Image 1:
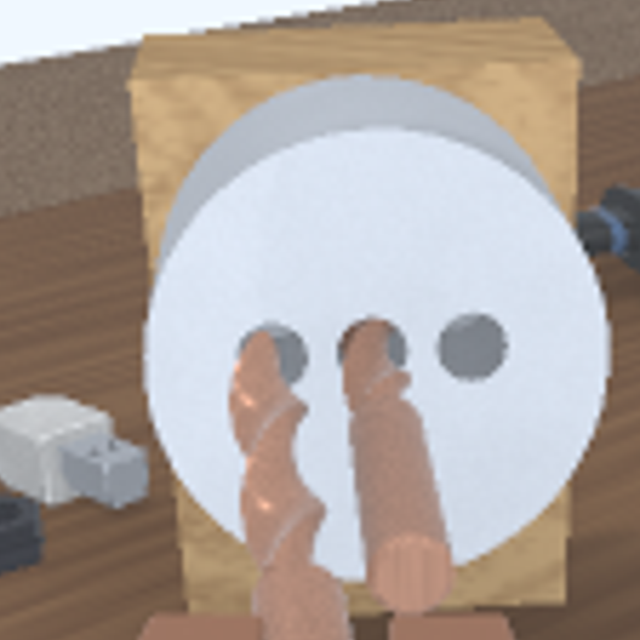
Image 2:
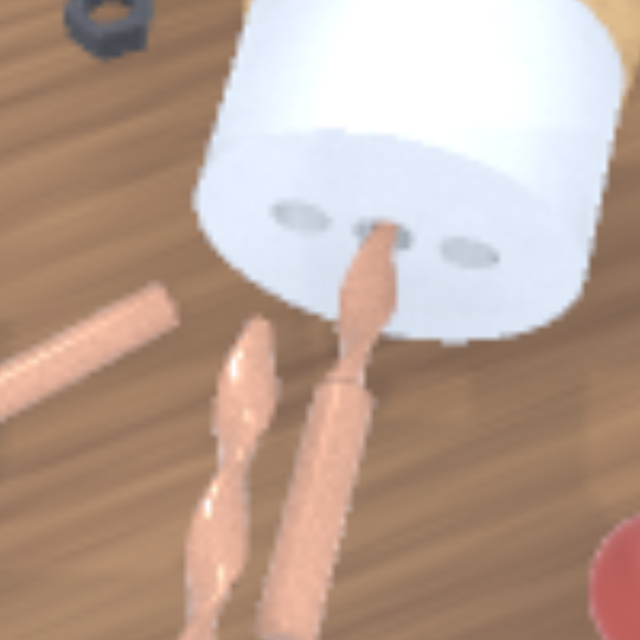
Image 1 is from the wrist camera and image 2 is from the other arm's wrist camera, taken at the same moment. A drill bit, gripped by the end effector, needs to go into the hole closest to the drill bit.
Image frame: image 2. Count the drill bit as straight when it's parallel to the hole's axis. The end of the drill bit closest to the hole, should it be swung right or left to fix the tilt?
It should be swung right.
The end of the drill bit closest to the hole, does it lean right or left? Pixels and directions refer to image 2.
It leans left.
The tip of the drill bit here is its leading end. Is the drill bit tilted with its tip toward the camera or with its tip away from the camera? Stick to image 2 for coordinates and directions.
It's tilted 6.4° with its tip toward the camera.
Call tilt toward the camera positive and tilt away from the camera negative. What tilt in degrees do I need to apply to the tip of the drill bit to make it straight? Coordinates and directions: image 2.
-6.4°
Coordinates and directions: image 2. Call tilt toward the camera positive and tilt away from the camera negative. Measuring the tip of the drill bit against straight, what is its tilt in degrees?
+6.4°
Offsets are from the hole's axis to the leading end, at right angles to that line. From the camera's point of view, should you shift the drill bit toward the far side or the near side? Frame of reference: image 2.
The far side
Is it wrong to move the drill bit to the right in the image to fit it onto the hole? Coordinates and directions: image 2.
No
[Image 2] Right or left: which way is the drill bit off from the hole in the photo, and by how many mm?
Left, 1 mm
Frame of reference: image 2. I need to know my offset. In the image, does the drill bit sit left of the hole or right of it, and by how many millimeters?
Left of it, 1 mm
